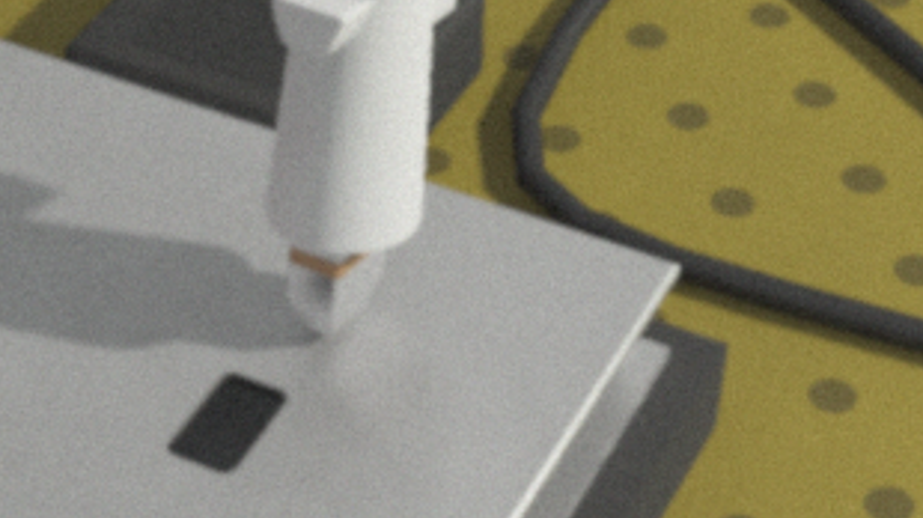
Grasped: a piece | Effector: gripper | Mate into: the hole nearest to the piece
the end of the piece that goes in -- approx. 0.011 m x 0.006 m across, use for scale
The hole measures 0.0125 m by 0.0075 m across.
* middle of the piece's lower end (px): [331, 316]
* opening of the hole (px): [227, 421]
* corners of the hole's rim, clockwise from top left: [226, 370], [289, 394], [228, 474], [164, 449]
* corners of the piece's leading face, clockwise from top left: [300, 324], [332, 297], [362, 308], [330, 336]
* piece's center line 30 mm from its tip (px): [359, 55]
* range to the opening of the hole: 23.4 cm
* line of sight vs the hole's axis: 43.7 deg
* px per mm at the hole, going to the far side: 7.1
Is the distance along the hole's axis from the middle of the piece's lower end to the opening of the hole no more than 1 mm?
yes
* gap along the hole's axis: 0.09 cm
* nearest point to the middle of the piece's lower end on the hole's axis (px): [227, 415]
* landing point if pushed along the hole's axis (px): [331, 323]
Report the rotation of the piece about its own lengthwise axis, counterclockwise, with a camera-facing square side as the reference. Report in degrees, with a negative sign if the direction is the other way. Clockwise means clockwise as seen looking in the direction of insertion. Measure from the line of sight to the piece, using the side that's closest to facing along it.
-26.4
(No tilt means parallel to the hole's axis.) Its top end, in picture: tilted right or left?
right
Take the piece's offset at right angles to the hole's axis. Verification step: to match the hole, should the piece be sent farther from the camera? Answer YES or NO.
NO
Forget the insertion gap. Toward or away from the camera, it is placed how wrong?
Too far away from the camera
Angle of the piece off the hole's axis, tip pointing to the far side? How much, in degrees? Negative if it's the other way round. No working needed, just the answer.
-11.1
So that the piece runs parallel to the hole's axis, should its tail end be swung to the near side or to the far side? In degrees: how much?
near side, 11.1 deg
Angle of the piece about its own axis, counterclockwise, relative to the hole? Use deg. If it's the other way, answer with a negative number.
-1.7
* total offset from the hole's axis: 1.76 cm
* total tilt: 13.3 deg
